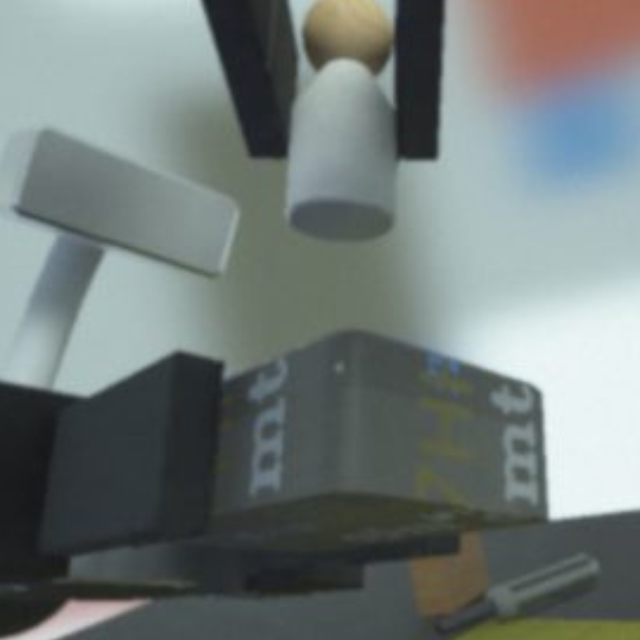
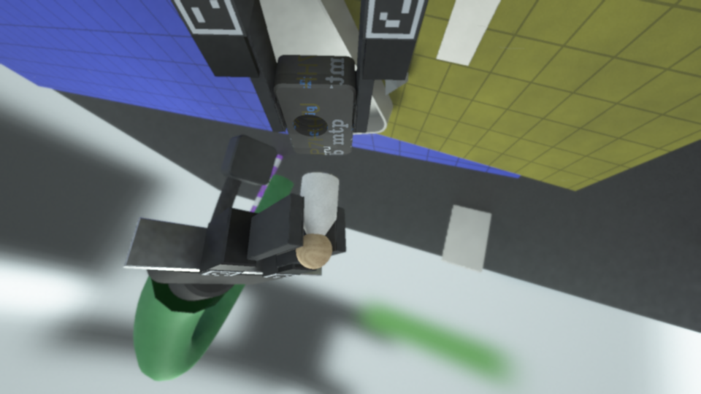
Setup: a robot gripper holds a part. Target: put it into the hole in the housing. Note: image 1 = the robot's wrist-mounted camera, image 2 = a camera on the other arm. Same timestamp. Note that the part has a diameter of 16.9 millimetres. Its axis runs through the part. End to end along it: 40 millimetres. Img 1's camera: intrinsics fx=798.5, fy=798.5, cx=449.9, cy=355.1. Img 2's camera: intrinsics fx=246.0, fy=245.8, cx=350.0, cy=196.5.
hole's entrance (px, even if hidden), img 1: (297, 398)
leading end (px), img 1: (341, 222)
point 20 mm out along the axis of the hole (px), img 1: (304, 266)
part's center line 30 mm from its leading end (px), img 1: (347, 53)
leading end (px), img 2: (320, 178)
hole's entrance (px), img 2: (310, 126)
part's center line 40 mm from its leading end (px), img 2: (312, 267)
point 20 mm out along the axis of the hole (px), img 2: (308, 160)
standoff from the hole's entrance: 29.6 mm
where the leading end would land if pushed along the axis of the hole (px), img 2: (322, 126)
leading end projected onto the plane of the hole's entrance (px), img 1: (333, 406)
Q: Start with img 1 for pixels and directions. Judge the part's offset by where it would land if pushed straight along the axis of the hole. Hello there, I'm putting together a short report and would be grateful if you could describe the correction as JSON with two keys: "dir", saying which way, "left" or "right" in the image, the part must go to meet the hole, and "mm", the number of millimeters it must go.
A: {"dir": "left", "mm": 5.1}
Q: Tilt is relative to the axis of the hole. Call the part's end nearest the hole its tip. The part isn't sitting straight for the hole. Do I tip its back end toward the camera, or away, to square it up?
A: Away
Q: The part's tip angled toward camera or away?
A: away
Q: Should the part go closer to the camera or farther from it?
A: Closer
